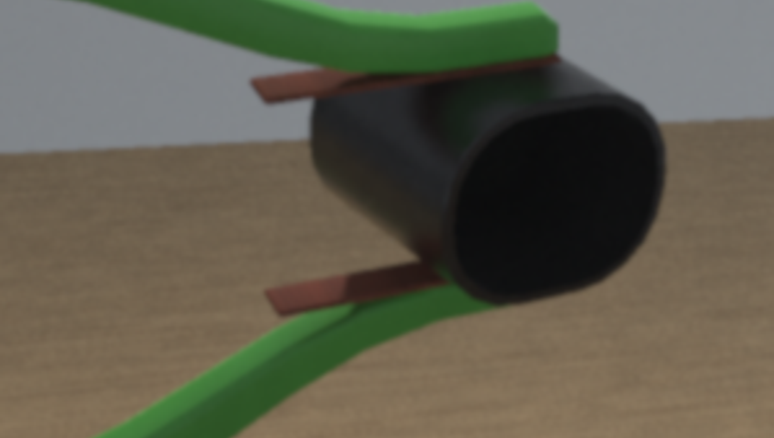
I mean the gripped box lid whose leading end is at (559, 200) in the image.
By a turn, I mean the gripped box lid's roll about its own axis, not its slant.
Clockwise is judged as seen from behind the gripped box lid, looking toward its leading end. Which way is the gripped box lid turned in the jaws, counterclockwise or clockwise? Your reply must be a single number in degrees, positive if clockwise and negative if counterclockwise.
-6
